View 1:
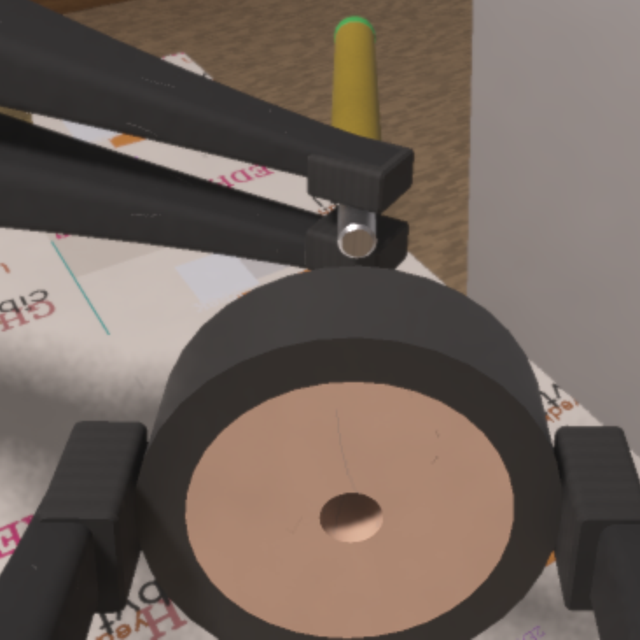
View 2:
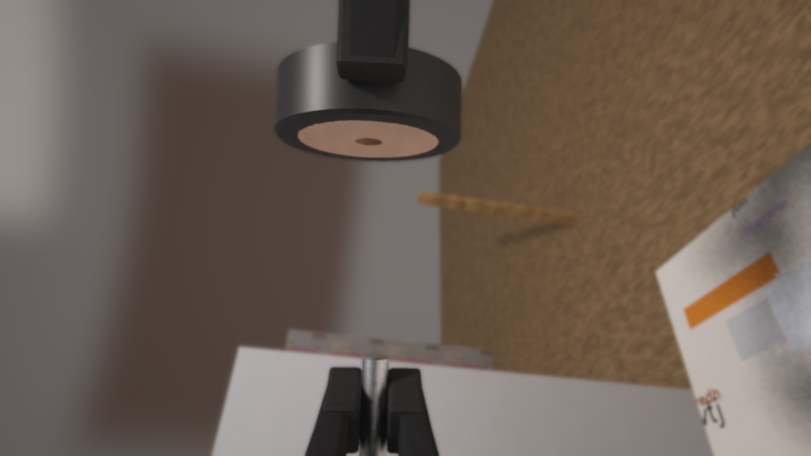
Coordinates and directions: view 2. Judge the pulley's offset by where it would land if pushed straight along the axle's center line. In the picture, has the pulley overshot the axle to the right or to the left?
It has overshot to the left.
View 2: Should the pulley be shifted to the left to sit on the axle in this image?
No
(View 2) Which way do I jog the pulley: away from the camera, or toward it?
away
